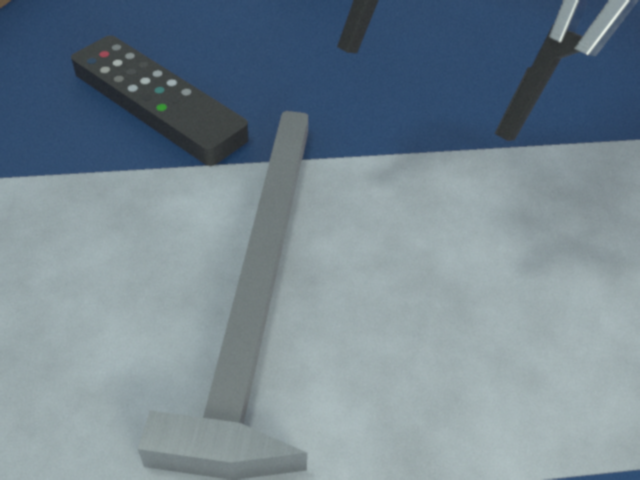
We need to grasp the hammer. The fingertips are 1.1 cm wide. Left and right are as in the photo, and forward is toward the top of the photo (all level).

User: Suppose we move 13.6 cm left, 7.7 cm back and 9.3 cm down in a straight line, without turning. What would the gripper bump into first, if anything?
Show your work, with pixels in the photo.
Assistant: Path of the gripper's tip: (421, 91) to (182, 292)
Height above the table: 10.3 cm to 1.0 cm
After 17.1 cm, a finger hits the hammer at (259, 331).
Answer: The hammer
